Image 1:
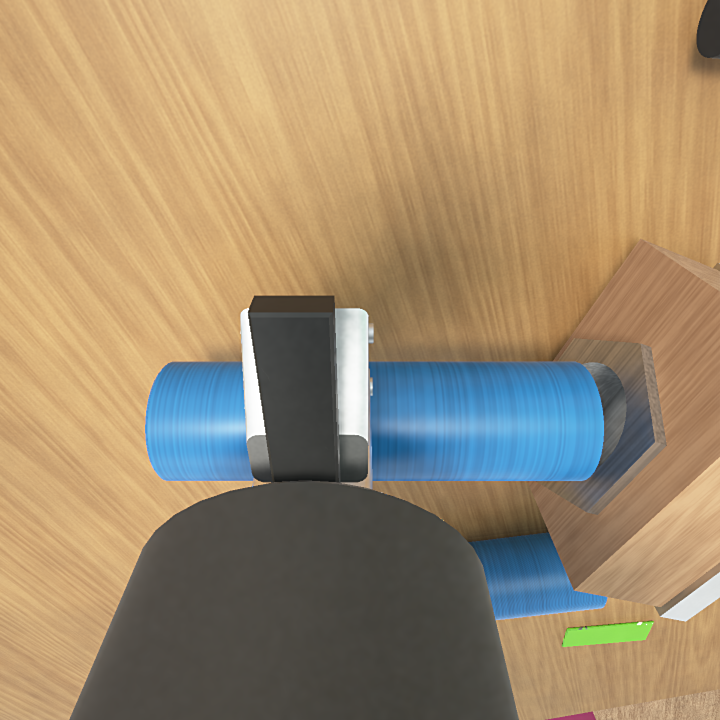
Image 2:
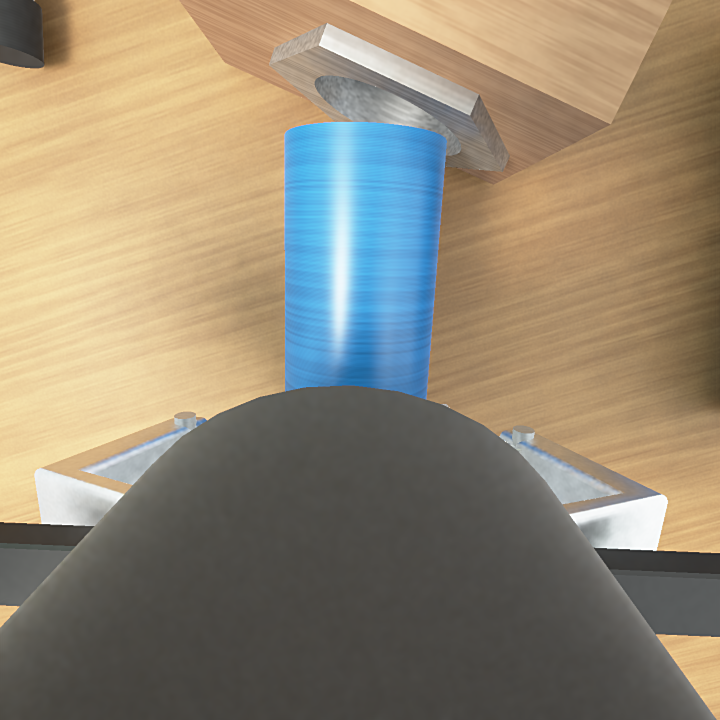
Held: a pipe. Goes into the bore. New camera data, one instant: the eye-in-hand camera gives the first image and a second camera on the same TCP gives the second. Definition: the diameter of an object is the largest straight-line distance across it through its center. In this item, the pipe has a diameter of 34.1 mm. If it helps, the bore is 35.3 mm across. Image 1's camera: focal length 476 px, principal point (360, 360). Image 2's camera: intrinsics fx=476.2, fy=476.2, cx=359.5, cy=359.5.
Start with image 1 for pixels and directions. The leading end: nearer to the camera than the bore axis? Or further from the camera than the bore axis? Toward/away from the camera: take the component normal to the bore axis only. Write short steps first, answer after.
Image 1: leading end at (573, 420), bore at (579, 417)
Image 2: leading end at (365, 140), bore at (388, 119)
Let g be the gap along the axis, d the offset away from image 1's camera, and s the offset downward in image 1
s ≈ 1.3 mm
In image 1 it looks 1.3 mm out along the axis: 0.78 g + 0.62 d = 1.3
In image 2 it looks 5.4 mm out along the axis: 0.97 g + 0.2 d - 0.14 s = 5.4
Solving: g = 7.2 mm, d = -6.9 mm
So: Nearer
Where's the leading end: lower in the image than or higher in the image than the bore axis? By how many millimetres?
1.3 mm lower
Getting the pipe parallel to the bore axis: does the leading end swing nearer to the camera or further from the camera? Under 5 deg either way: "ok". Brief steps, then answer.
If it were straight, the pipe would be seen about 52° from end-on
It's seen about 66° from end-on
Its tail end leans 66 - 52 = 14° further from the camera, so its leading end points nearer to the camera
So: Further
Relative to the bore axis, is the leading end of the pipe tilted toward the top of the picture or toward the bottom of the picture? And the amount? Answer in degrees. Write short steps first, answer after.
Leading end at (573, 420)
50 mm back along its center line: (401, 420)
If it were straight, that would be at (416, 374)
The difference has a component of 50.3 px toward the bottom of the picture
At about 3.6 px/mm, that's 50.3 / 3.6 = 14.0 mm
Its tail end leans asin(14.0 / 50) = 16° that way, so its leading end points toward the top of the picture
So: 16 deg up
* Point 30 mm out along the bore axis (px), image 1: (494, 392)
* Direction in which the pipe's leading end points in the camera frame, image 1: [1.00, 0.00, 0.00]
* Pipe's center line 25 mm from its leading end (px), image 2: (361, 260)
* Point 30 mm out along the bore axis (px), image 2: (337, 246)
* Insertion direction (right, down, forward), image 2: [0.39, -0.90, -0.21]
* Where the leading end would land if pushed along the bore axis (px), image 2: (379, 106)
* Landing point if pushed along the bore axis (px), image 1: (594, 426)
